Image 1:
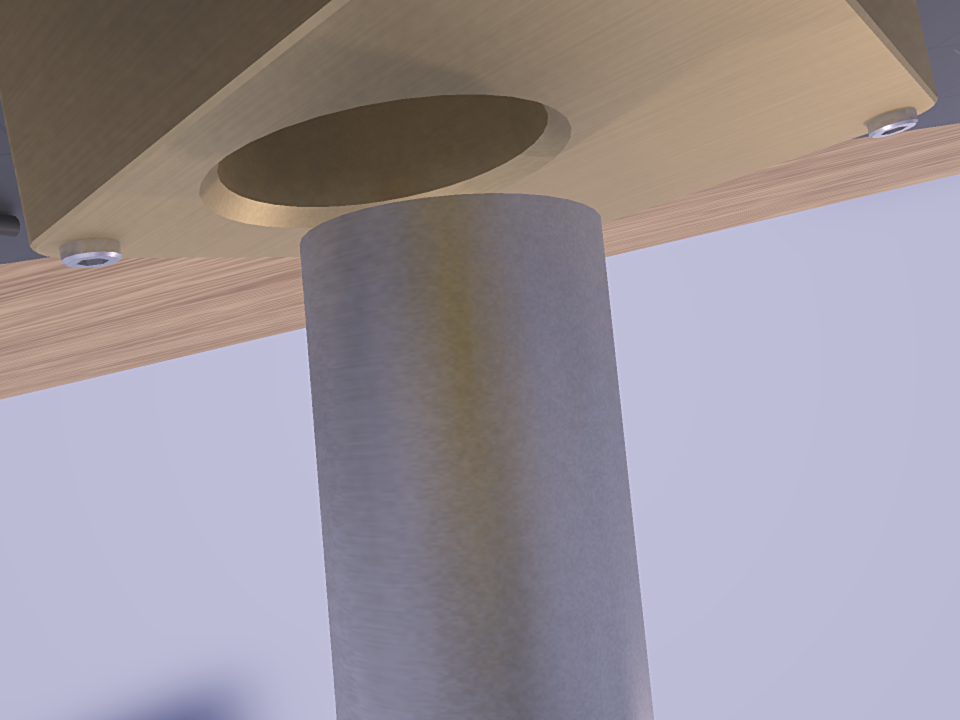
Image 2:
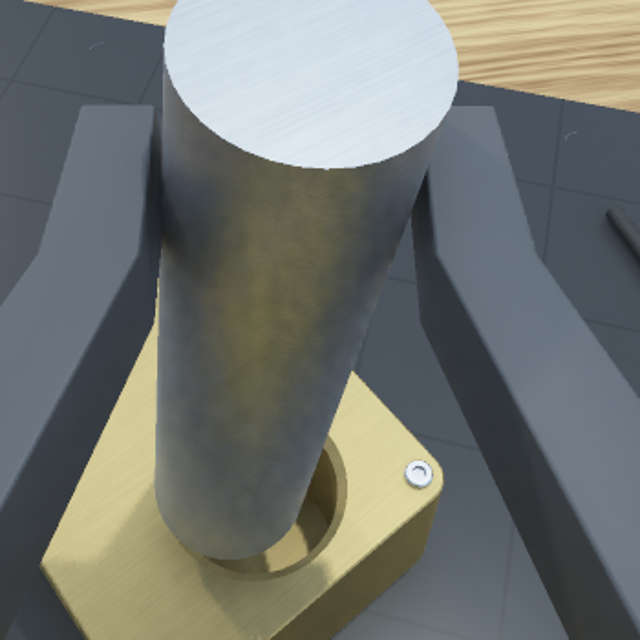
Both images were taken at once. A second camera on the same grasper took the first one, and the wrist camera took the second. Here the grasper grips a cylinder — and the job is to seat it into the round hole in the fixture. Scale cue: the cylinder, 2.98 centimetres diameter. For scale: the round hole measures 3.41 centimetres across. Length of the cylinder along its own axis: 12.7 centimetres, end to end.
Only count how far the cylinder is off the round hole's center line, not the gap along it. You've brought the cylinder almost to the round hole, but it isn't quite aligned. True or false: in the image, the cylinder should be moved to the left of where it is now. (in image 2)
False
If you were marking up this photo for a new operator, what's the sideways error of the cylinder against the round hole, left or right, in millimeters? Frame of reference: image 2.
Left, 5.1 mm
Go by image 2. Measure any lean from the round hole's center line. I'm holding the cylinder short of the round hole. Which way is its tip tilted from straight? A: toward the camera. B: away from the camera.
B
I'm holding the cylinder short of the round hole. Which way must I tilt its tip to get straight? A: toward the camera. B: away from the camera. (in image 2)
A
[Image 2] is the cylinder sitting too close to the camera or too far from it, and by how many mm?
too close to the camera, 2.0 mm
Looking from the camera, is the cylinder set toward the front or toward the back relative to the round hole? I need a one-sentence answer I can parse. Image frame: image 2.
It is set toward the front.
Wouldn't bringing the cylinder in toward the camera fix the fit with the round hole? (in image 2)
No
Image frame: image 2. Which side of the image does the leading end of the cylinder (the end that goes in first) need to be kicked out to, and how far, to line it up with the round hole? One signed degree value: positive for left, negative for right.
-6.1°
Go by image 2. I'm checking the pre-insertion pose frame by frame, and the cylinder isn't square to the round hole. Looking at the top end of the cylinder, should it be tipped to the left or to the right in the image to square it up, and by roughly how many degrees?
To the left, about 6.1°
